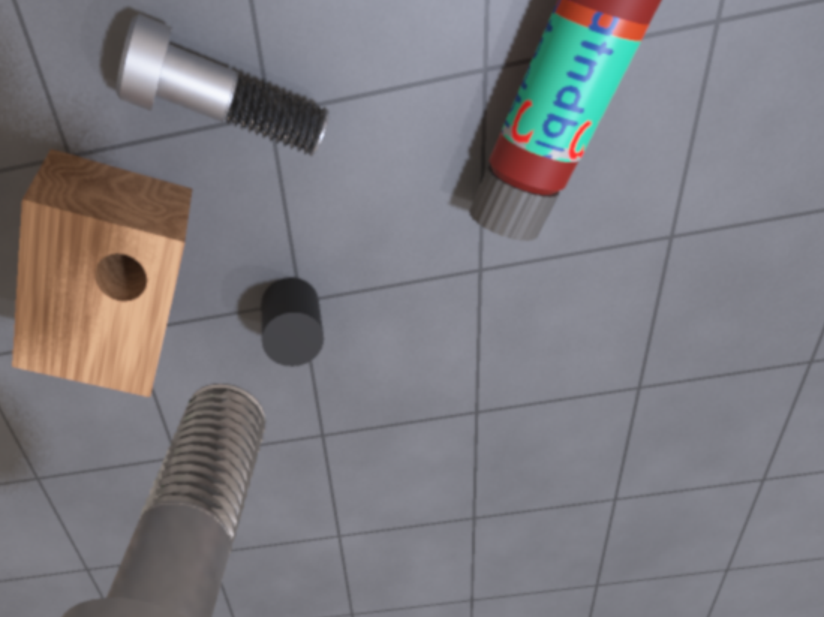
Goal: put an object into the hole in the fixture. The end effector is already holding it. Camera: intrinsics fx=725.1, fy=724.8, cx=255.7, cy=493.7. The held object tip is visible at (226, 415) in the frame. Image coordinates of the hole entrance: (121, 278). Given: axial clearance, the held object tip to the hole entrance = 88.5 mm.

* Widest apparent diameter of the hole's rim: 54 px
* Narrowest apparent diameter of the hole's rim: 46 px
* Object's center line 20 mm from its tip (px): (193, 510)
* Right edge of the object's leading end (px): (264, 426)
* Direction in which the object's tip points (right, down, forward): [0.18, -0.68, 0.71]
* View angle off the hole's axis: 29°
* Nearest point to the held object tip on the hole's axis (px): (54, 530)
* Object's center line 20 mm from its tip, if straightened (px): (223, 513)

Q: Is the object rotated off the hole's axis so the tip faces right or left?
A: Right

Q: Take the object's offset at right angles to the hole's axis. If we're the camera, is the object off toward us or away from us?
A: toward us

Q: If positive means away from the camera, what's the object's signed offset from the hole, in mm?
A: -30.5 mm
